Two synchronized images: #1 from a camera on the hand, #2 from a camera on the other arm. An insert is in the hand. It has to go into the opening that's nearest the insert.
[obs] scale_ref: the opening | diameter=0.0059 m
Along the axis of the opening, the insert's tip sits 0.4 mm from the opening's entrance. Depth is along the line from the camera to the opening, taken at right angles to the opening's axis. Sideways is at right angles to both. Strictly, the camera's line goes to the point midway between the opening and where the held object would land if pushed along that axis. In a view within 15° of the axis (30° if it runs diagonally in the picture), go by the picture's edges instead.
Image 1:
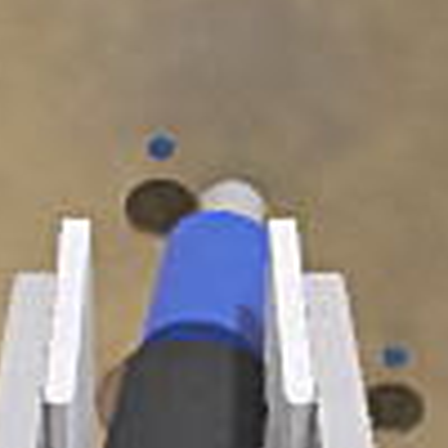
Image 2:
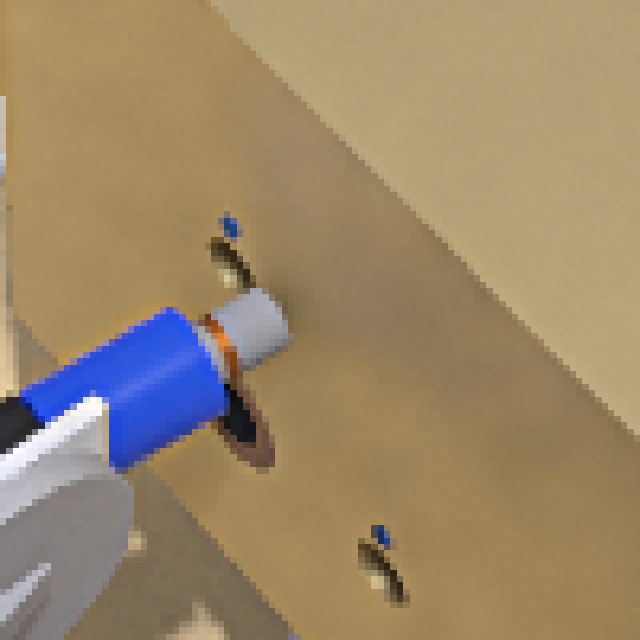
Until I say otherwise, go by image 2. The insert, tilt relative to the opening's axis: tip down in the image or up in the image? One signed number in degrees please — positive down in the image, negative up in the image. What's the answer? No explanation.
3
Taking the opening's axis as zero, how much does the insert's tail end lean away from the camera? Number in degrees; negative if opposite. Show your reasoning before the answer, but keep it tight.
Tip at [273, 316]
10 mm back along its center line: [161, 380]
If it were straight, that would be at [168, 385]
The difference has a component of 4.6 px away from the camera
At about 4.43 px/mm, that's 4.6 / 4.43 = 1.0 mm
Its tail end leans asin(1.0 / 10) = 6° that way, so its tip points toward the camera
Answer: 6
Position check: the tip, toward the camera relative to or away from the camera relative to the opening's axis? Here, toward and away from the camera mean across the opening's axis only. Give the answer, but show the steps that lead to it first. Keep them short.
Image 2: tip at [273, 316], opening at [232, 269]
Image 1: tip at [233, 207], opening at [161, 210]
Let g be the gap along the axis, d the offset away from image 2's camera, and s the offset downward in image 2
s ≈ 4.7 mm
In image 2 it looks -0.8 mm out along the axis: 0.93 g + 0.36 d = -0.8
In image 1 it looks -0.8 mm out along the axis: 0.51 g + 0.79 d + 0.34 s = -0.8
Solving: g = 0.4 mm, d = -3.3 mm
Answer: toward
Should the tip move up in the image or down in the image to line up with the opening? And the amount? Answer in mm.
up, 4.7 mm
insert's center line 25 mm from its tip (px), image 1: [189, 417]
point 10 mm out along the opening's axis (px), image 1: [154, 279]
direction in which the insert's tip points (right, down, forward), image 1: [0.14, -0.59, 0.80]
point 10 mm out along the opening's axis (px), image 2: [128, 337]
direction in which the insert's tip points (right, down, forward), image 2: [0.84, -0.41, 0.36]
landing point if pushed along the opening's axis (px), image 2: [277, 313]
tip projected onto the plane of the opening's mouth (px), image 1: [233, 205]
